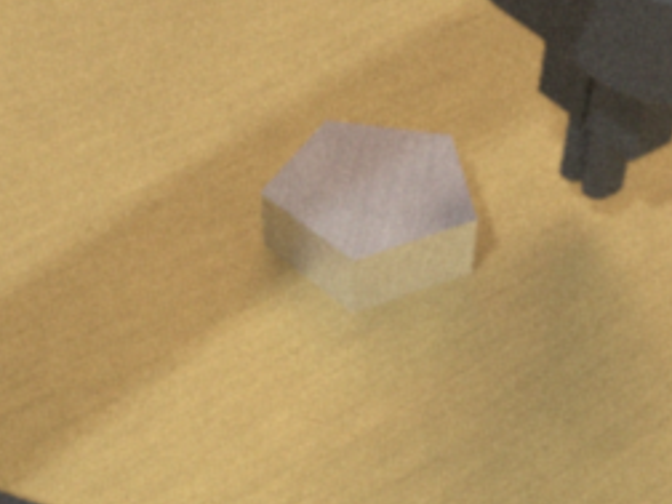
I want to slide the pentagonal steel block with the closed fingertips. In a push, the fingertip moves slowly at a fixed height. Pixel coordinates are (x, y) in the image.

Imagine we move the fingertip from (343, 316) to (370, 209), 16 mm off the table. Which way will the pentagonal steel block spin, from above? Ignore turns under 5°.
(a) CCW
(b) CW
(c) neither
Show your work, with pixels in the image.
In the image, it goes mostly up.
The center of mass is at (372, 210). Projected to the push's height, it's at (373, 199).
The push's line passes through the center of mass.
Pushing up, through the center of mass, slides it with almost no turn.
Answer: c
